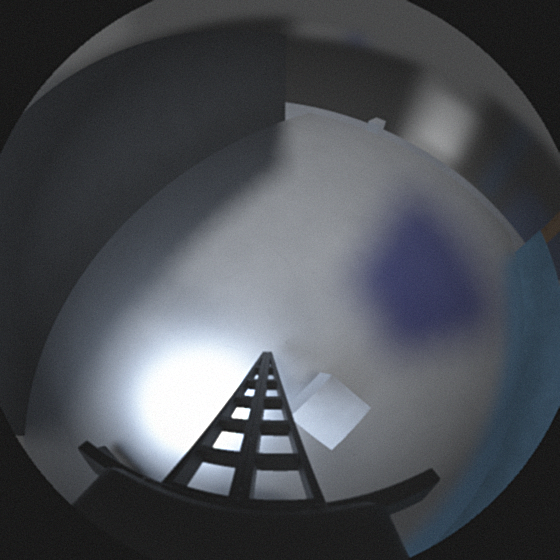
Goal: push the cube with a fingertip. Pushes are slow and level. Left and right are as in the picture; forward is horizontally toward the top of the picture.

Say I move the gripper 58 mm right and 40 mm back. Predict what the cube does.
It slides, and turns clockwise by about 40° (seen from above).

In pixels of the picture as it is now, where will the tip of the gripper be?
[340, 400]

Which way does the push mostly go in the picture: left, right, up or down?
right

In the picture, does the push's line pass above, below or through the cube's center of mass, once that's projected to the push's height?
Above it
